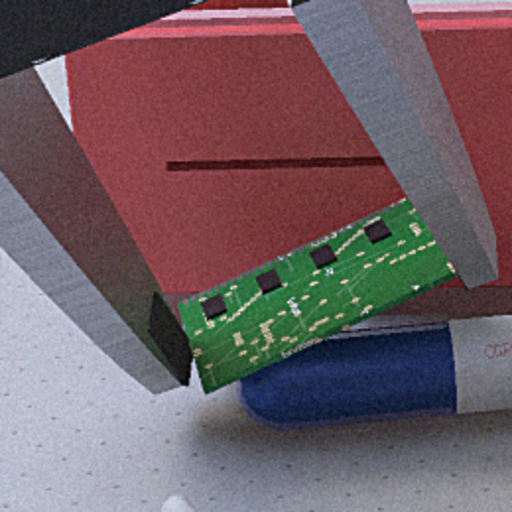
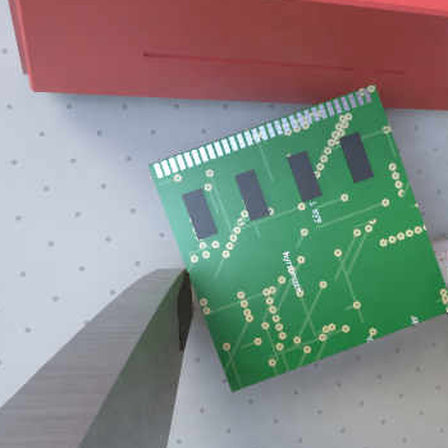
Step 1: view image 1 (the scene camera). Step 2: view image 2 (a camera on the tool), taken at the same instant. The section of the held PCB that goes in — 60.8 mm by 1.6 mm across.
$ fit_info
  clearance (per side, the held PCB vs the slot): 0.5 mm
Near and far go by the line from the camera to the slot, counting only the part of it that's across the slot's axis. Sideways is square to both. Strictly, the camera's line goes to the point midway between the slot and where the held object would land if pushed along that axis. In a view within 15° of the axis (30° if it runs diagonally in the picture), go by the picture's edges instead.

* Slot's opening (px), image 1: (290, 163)
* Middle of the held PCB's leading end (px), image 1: (294, 252)
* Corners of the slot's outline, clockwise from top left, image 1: (166, 161), (415, 155), (416, 165), (167, 171)
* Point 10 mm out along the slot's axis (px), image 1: (284, 176)
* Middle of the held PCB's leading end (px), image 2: (261, 124)
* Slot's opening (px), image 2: (285, 64)
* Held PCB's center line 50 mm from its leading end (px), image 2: (328, 309)
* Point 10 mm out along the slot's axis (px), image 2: (287, 109)
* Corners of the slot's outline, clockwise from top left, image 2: (145, 52), (407, 71), (401, 74), (143, 56)
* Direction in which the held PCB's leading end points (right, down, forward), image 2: [-0.34, -0.94, -0.03]
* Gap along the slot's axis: 9.2 mm
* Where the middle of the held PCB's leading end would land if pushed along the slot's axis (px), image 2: (260, 88)
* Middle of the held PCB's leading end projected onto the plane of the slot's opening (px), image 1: (299, 239)

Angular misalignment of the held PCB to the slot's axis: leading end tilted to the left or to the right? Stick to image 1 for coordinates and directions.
Left

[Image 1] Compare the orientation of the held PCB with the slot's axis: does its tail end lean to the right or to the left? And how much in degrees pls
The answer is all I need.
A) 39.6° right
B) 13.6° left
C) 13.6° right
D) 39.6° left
C

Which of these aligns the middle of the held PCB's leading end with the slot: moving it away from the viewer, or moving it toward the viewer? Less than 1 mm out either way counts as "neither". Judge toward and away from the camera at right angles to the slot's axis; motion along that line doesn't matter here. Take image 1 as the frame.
Toward

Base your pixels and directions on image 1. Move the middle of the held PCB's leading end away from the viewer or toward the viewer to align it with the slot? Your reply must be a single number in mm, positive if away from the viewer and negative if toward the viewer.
-17.2

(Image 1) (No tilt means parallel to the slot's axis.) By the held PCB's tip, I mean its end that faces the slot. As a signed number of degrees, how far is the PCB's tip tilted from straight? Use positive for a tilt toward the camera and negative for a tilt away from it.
-11.1°

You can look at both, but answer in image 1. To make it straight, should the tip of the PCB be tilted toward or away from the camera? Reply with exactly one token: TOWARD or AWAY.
TOWARD

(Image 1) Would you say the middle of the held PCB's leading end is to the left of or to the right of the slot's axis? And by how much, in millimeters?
Right, 9.9 mm

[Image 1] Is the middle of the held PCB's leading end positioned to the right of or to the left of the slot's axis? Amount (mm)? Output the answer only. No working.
Right, 9.9 mm

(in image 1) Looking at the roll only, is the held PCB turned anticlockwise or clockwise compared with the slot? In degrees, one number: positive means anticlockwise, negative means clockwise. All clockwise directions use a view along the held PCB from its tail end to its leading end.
19.1

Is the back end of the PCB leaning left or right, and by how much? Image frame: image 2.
Right, 17.3°

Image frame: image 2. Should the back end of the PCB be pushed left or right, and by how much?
Left, 17.3°
